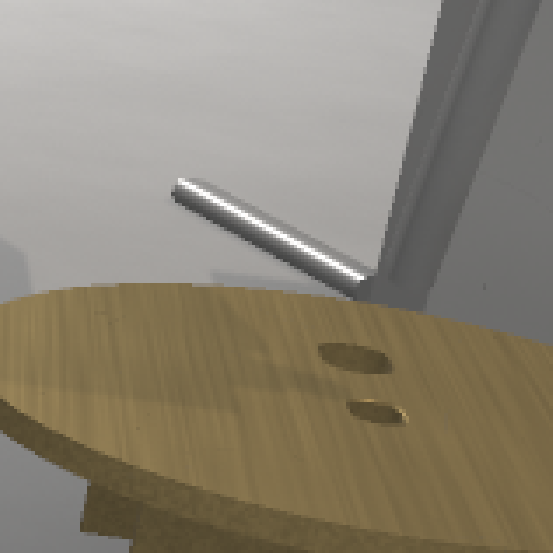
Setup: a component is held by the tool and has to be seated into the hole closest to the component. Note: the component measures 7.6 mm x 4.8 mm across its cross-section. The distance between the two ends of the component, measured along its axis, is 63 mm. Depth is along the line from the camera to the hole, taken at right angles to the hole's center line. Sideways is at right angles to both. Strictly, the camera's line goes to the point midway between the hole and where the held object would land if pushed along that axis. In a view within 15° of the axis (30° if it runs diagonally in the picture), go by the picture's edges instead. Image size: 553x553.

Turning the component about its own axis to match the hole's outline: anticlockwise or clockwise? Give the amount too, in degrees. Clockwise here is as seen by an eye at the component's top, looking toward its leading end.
2.6° clockwise
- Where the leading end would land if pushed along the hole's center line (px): (374, 413)
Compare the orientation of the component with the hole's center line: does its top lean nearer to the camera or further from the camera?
Nearer
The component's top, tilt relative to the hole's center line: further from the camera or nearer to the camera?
Nearer
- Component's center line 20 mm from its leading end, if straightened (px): (456, 86)
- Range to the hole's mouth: 32.2 cm
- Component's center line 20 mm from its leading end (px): (470, 108)
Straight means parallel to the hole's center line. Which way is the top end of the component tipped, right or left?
It's tipped right.
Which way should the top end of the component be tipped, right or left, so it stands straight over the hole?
It should be tipped left.
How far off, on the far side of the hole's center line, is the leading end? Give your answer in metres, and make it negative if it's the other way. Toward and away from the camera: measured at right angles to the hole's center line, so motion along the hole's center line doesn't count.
-0.0007
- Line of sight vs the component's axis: 59.9°
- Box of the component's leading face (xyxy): [386, 252, 433, 292]
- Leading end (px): (409, 272)
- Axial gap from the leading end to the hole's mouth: 0.0159 m
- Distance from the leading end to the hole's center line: 0.0007 m
